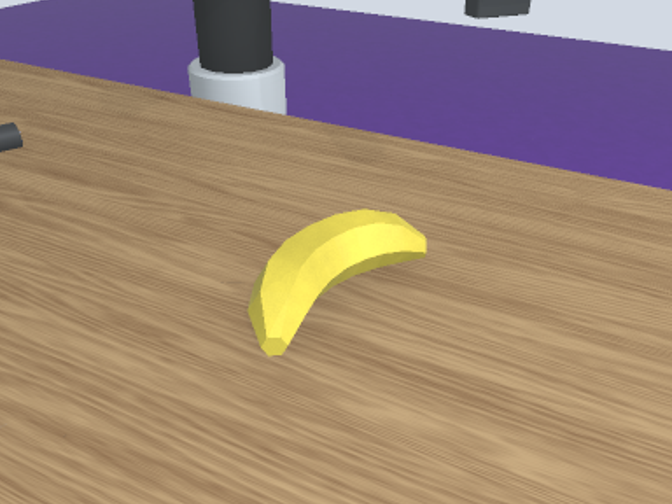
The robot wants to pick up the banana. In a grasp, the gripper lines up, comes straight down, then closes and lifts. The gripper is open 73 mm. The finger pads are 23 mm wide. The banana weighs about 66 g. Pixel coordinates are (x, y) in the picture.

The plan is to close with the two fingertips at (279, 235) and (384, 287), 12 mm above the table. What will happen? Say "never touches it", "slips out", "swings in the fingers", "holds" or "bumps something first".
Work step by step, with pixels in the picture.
Way in: clear.
The fingers overlap it by 18 mm from their tips.
Width at the pads: 35 mm
Once gripped, the pads press on it about 5° from head-on.
Weight: about 66 g
Center of mass: (329, 262), 5 mm horizontally from the middle of where it's gripped
The pads can hold that.
Answer: holds
